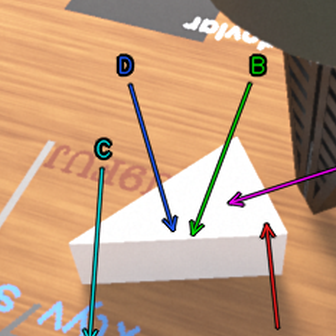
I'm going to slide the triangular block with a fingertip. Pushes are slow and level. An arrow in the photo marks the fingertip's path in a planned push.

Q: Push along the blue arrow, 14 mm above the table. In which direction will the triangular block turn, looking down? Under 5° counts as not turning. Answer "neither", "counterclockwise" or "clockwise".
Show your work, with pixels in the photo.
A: The push goes from (130, 85) to (173, 229).
In the photo, it goes mostly down.
The center of mass is at (200, 224). Projected to the push's height, it's at (200, 218).
The push's line passes left of the center of mass.
Pushing down, left of the center of mass, turns it counterclockwise.
Answer: counterclockwise
